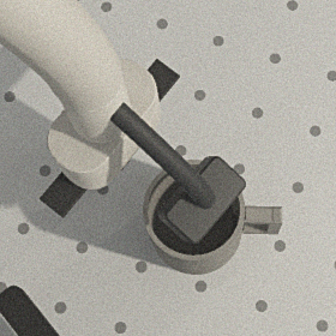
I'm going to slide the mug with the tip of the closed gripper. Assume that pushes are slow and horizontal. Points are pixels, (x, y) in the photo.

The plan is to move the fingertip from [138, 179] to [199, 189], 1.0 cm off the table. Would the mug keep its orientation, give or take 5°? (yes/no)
no
